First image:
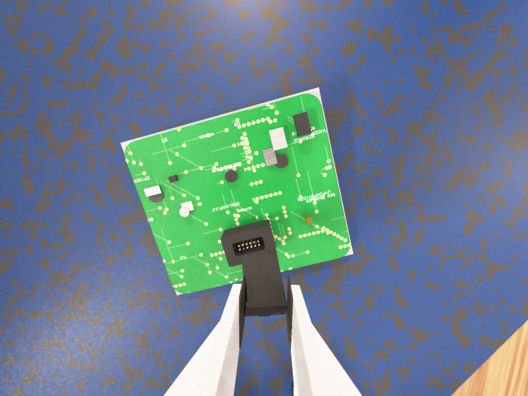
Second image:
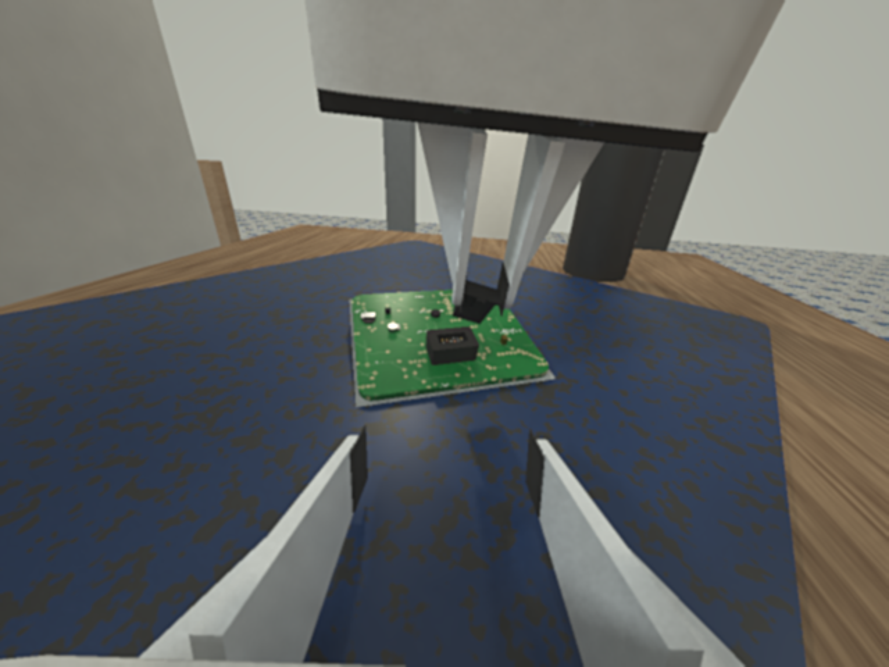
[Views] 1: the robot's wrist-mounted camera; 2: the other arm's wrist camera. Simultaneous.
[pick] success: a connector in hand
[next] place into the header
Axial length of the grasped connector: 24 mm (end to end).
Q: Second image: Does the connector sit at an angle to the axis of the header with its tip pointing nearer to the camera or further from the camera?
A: further
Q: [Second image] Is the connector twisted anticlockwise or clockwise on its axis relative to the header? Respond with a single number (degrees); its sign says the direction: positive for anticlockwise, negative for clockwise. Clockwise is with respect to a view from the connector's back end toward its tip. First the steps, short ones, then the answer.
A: Across its tip, its midline runs from (452, 310) to (481, 319)
Matched to the header, that would run from (452, 316) to (481, 314)
So it's rolled about 22° clockwise
=> -22
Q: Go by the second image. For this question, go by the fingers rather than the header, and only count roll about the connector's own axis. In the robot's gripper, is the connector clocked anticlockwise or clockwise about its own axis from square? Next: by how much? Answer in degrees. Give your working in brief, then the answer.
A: Across its tip, its midline runs from (452, 310) to (481, 319)
Square in the fingers, that would run from (452, 312) to (481, 317)
So it's rolled about 9° clockwise
=> clockwise, 9°
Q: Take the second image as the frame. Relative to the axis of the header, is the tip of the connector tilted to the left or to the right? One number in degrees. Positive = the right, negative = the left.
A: -11
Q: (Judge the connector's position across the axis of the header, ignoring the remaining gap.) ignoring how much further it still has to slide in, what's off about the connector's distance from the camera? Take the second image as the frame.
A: it's too far
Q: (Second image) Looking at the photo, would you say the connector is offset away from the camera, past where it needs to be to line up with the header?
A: Yes
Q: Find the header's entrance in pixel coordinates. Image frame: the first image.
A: (248, 246)
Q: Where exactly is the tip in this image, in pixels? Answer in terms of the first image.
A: (259, 258)
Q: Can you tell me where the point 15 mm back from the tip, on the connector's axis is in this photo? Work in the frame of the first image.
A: (263, 289)
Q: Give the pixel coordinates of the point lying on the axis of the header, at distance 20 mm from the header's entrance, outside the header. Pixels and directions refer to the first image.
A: (245, 265)
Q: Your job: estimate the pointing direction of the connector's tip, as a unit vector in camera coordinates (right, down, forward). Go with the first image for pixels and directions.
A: [-0.12, -0.66, 0.74]
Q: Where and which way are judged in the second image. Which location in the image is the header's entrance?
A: (452, 337)
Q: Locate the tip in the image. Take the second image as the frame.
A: (467, 315)
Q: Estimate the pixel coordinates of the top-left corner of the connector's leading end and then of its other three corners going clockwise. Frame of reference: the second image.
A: (454, 305), (482, 313), (480, 324), (451, 316)
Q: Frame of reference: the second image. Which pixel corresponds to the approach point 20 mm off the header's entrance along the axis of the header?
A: (457, 305)
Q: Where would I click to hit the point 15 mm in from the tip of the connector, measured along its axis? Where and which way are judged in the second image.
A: (476, 301)
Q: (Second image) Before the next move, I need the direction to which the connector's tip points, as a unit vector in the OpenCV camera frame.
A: [-0.21, 0.36, 0.91]
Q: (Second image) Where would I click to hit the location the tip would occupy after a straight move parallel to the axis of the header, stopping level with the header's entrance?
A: (463, 337)
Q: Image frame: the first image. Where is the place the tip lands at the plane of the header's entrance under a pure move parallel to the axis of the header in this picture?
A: (260, 245)
